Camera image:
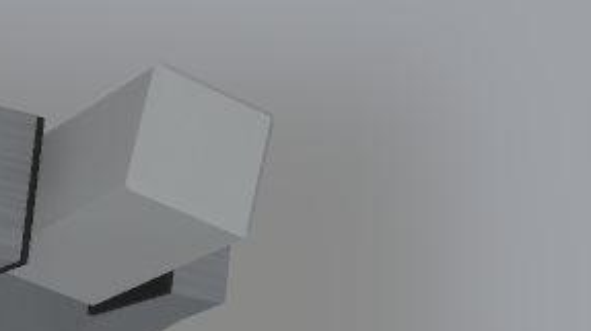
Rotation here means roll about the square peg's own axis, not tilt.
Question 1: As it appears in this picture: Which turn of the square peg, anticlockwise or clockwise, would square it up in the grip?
anticlockwise
